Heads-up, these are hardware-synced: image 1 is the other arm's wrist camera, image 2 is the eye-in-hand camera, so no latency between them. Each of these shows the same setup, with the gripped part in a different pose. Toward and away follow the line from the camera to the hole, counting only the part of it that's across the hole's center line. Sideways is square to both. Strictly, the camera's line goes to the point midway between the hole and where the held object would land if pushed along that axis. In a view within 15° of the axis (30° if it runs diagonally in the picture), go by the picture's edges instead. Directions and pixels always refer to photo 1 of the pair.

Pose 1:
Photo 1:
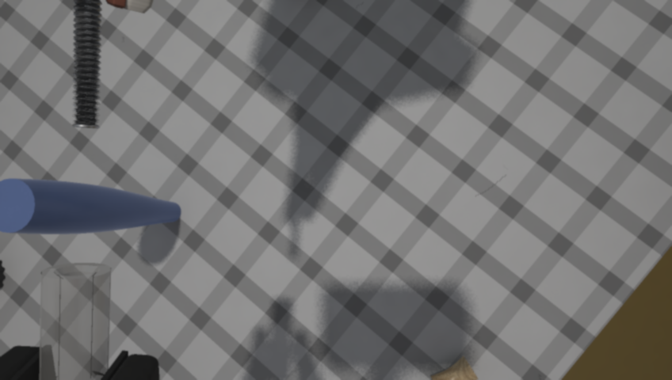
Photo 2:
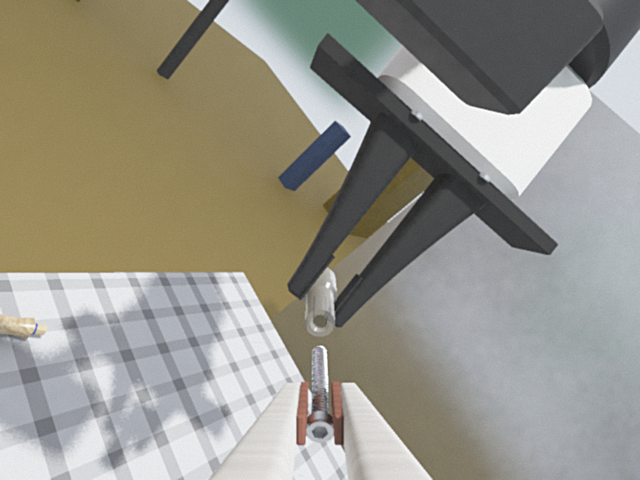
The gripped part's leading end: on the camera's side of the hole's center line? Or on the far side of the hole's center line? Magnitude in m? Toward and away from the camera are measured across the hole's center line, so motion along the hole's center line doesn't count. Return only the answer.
0.0040 m to the camera's side

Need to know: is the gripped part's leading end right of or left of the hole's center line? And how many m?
0.0008 m right

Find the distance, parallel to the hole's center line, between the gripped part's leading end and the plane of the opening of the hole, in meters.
0.0238 m

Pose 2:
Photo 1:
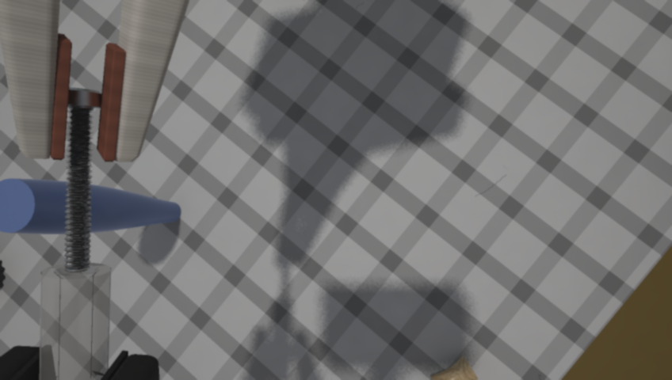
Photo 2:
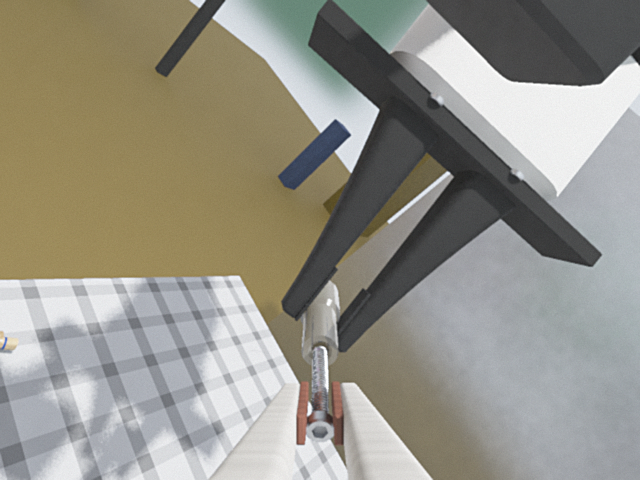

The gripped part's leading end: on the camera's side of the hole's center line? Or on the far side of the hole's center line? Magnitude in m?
0.0000 m

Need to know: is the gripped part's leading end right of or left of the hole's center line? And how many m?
0.0000 m

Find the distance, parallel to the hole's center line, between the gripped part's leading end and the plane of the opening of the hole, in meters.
0.0002 m
